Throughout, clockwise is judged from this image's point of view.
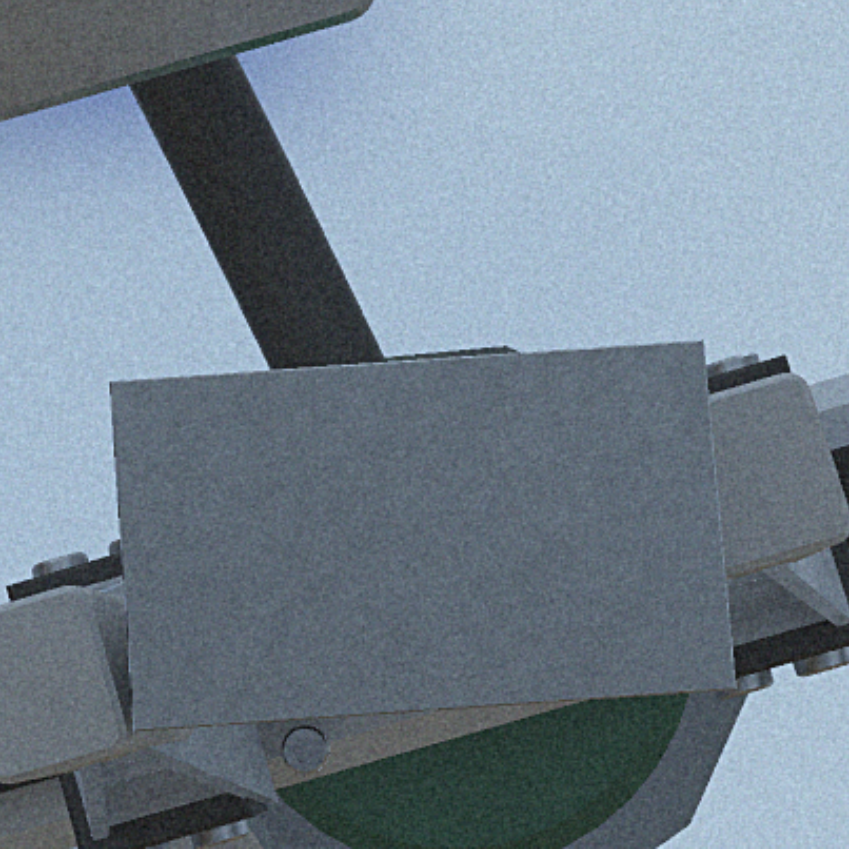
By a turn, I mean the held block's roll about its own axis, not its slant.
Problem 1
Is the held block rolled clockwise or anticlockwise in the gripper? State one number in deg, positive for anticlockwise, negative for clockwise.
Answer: -12.2
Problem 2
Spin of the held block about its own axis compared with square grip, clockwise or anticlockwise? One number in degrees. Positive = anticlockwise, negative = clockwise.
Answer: -12.2
